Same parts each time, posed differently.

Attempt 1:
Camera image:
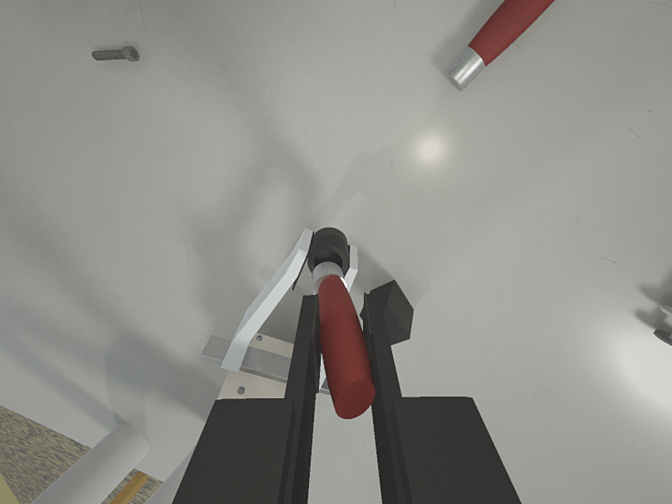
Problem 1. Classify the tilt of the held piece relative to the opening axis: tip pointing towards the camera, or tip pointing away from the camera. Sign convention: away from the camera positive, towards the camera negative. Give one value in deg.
7
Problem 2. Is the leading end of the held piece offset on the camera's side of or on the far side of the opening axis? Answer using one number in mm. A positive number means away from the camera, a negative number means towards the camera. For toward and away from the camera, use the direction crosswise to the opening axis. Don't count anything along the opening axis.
0.2
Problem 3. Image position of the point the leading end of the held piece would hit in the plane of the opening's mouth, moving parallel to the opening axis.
(328, 263)
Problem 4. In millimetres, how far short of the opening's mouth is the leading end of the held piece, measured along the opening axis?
10.8 mm

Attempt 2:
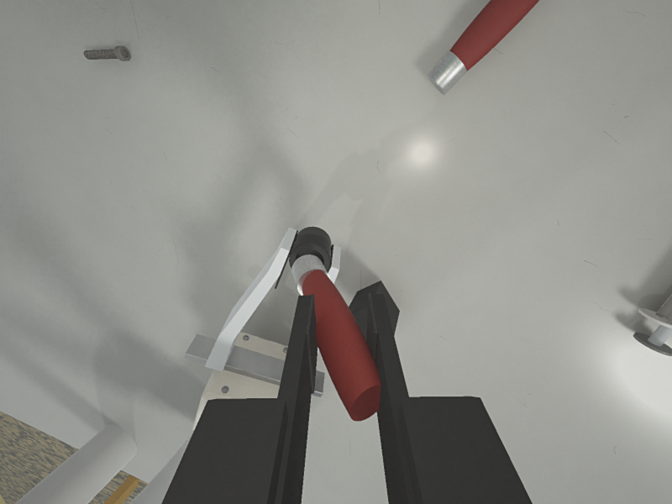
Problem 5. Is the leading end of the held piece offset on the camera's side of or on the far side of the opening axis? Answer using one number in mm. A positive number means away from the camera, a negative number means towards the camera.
-4.1
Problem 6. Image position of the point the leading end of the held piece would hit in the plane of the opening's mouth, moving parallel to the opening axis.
(309, 254)
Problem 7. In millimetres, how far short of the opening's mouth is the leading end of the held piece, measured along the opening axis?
13.2 mm

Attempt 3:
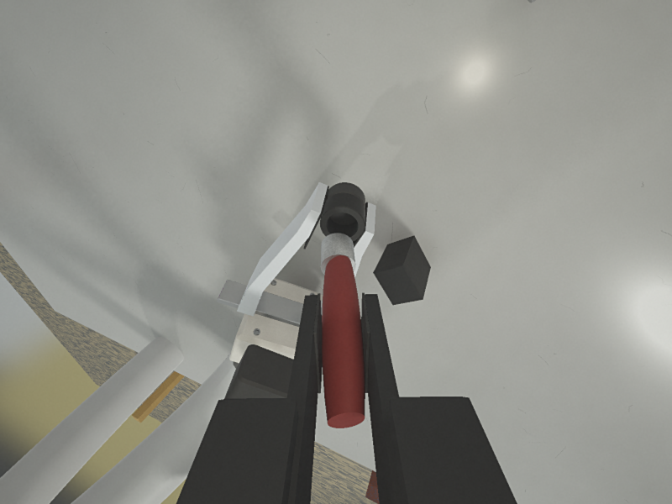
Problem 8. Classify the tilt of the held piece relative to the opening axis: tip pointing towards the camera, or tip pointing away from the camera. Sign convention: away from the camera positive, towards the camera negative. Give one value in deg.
0
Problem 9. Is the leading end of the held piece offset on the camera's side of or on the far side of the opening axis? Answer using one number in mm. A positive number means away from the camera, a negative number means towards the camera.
3.1
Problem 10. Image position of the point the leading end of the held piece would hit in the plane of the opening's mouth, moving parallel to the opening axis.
(338, 231)
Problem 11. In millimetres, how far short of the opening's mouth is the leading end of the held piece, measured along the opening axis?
10.0 mm

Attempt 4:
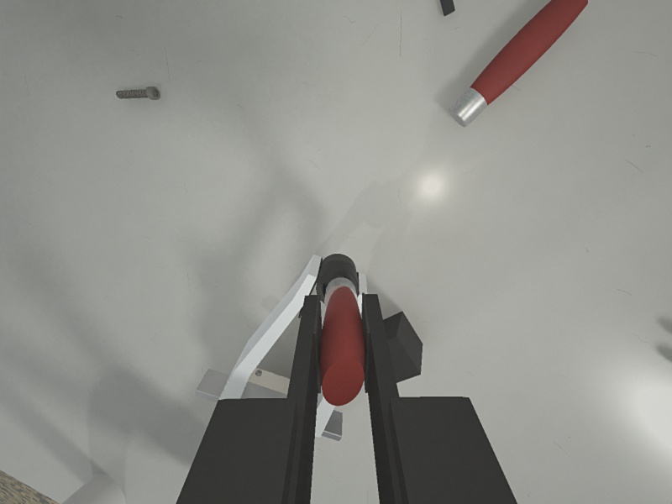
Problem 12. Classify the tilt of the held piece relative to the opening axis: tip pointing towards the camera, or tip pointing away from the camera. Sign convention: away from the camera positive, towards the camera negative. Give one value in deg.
10
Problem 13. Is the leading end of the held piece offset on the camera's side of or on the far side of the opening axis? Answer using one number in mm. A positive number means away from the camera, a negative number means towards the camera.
-0.6
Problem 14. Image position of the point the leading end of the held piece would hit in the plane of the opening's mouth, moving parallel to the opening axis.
(340, 288)
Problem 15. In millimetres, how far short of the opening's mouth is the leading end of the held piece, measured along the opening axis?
3.6 mm

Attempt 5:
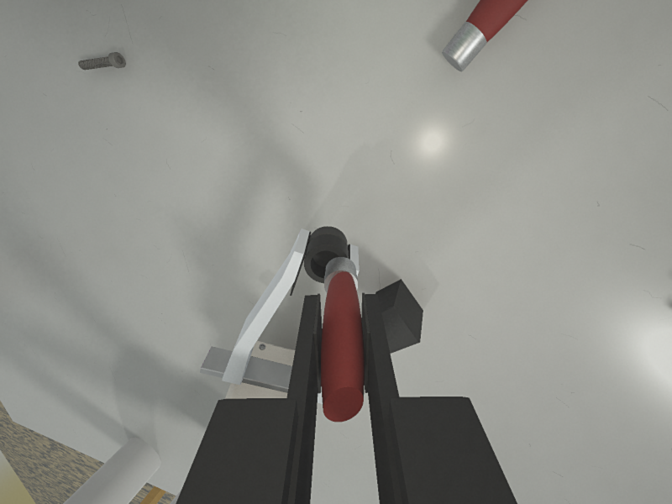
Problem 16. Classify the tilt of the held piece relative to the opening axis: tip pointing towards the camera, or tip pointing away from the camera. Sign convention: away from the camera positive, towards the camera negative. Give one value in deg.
3
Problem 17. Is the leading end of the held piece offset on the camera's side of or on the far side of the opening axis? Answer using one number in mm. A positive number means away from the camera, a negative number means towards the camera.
2.2
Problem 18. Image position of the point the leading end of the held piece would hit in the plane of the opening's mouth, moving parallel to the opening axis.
(340, 269)
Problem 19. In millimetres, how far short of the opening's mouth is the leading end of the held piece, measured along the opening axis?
0.5 mm

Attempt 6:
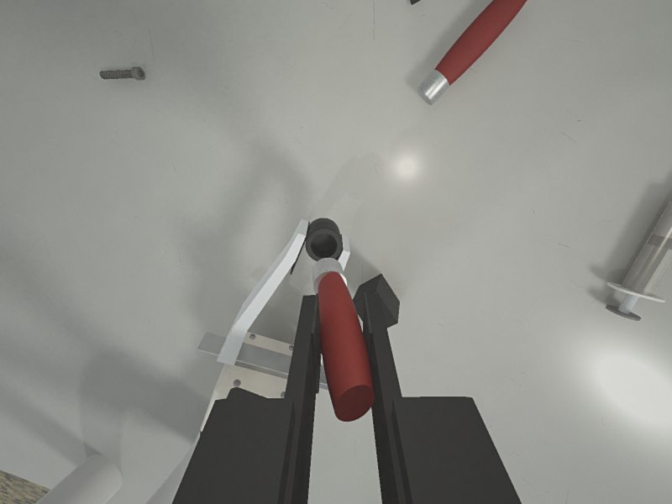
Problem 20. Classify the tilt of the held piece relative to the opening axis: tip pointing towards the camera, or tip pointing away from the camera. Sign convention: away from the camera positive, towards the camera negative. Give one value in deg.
-2
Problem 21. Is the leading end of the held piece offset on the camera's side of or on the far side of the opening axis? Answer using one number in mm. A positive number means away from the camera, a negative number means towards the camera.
1.5
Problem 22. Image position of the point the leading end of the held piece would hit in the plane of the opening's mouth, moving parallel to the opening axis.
(325, 248)
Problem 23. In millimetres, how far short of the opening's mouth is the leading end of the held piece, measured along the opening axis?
29.7 mm

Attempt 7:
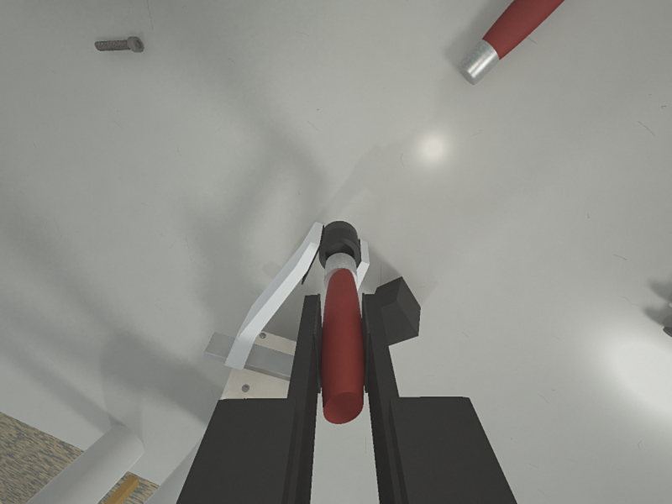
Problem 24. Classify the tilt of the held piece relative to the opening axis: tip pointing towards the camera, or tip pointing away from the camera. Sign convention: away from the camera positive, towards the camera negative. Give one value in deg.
0
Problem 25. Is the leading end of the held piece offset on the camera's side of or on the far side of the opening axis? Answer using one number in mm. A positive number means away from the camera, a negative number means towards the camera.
0.0
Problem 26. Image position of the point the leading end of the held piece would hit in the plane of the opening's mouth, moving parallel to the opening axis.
(340, 256)
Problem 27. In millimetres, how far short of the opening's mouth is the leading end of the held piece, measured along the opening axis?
9.1 mm

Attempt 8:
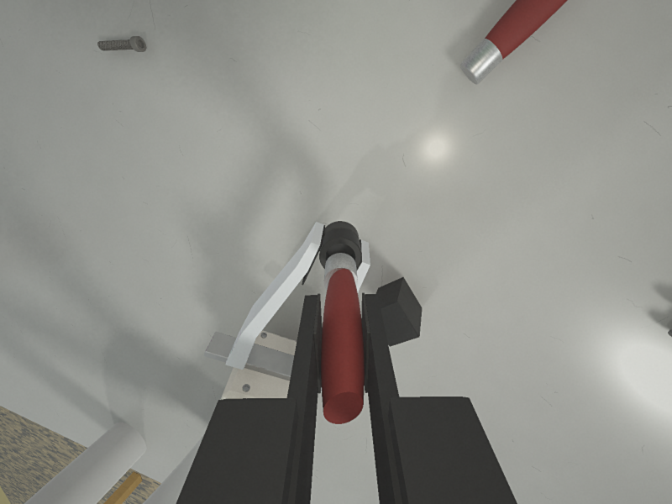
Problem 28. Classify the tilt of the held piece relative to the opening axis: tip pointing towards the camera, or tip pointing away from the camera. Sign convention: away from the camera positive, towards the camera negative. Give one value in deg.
0
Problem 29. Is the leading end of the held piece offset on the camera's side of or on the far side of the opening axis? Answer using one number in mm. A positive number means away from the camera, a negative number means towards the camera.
0.0
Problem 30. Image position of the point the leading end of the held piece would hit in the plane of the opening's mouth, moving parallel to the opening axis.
(340, 257)
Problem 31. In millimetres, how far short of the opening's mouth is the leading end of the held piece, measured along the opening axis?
8.5 mm
